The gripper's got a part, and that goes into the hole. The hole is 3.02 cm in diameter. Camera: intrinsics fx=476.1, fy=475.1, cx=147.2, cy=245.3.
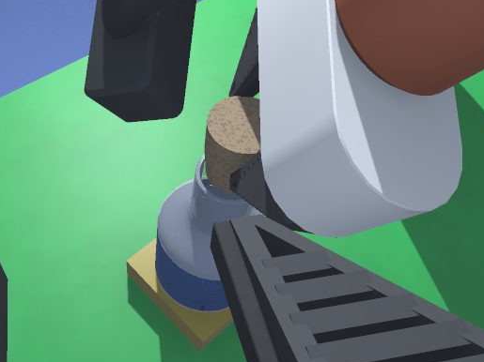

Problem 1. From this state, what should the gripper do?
It's lined up and straight, so guide it straight in.
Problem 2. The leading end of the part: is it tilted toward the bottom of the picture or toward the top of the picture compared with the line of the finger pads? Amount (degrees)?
Down, 13°
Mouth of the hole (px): [230, 173]
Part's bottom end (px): [231, 171]
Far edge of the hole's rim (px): [237, 150]
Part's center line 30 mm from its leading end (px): [242, 130]
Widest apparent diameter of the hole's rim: 63 px
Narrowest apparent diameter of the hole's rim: 50 px
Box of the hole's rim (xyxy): [199, 148, 261, 200]
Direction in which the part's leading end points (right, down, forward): [-0.01, 0.46, 0.89]
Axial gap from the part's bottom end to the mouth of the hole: 1.4 mm
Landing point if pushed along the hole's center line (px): [230, 173]
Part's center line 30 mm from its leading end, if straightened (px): [242, 130]
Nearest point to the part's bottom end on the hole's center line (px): [231, 172]
